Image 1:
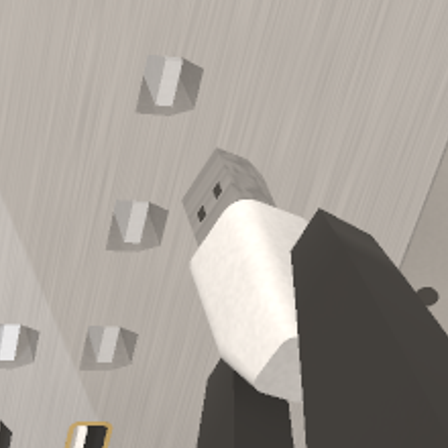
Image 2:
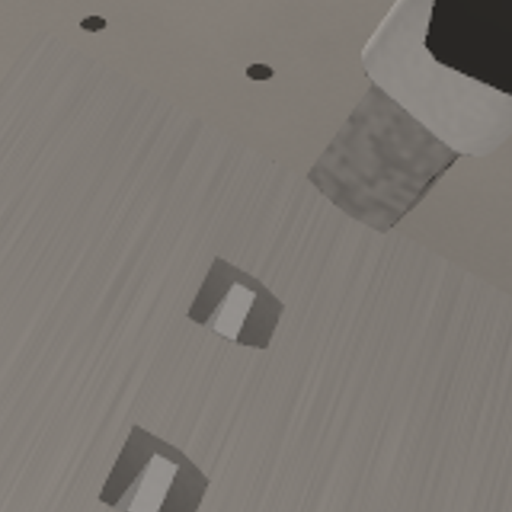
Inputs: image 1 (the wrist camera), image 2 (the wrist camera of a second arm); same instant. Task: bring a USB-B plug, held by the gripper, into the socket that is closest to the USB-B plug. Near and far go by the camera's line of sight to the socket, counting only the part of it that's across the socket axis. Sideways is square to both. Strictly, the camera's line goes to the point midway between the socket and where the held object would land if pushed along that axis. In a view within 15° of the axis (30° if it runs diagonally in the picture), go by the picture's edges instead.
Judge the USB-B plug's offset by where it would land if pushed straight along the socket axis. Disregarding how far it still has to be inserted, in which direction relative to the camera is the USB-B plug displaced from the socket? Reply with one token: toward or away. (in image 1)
away
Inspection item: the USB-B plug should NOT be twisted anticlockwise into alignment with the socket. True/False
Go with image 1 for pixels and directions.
False
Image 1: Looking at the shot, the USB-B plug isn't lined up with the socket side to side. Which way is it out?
Right
